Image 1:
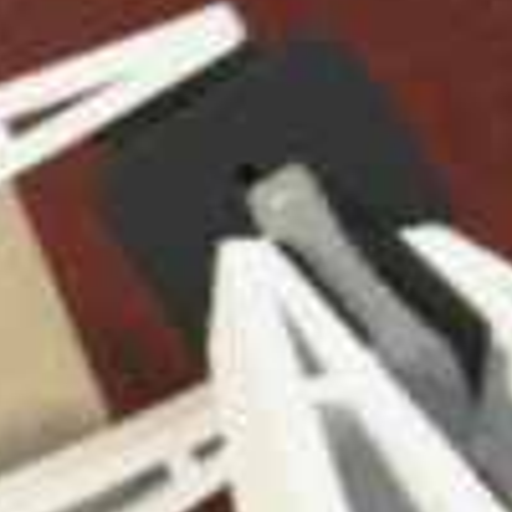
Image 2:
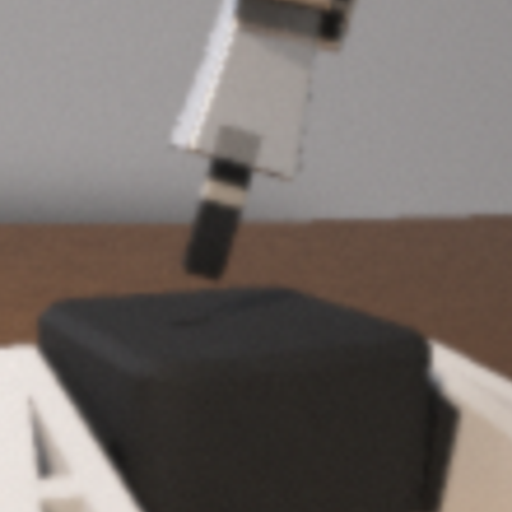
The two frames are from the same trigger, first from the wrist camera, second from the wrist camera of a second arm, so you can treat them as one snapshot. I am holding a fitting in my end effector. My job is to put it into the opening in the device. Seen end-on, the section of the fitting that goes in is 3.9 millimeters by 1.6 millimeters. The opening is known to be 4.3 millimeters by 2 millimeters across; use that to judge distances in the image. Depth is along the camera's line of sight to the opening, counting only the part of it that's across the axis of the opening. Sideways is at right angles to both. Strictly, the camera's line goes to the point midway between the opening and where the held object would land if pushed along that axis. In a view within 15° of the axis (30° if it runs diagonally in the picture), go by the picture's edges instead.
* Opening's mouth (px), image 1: (253, 182)
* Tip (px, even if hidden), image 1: (269, 188)
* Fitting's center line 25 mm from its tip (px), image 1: (337, 283)
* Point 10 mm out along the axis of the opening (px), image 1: (260, 192)
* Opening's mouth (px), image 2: (194, 322)
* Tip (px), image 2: (200, 276)
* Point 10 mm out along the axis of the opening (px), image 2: (196, 212)
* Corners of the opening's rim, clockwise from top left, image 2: (168, 322), (211, 318), (220, 322), (177, 326)
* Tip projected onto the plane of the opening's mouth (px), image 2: (199, 319)
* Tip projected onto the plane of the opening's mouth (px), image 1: (266, 184)

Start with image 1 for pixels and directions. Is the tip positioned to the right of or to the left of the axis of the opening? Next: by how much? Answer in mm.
Right, 1.4 mm

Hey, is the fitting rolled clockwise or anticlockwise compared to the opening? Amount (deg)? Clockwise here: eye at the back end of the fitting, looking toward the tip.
Unclear from this view: probably between 22° clockwise and 12° anticlockwise. I'd look again from closer, or from another side.

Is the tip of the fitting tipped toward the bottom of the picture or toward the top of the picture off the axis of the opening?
Up

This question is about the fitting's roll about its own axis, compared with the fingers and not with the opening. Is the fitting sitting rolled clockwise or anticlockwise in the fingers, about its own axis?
Anticlockwise

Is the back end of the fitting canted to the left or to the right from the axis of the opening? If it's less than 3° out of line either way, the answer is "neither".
Right

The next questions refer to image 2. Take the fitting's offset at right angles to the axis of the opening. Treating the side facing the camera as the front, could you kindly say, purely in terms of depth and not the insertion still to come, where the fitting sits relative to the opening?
Behind it

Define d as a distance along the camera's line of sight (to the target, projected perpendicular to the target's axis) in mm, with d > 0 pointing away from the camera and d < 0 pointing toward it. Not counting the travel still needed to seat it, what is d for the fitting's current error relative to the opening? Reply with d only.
1.4
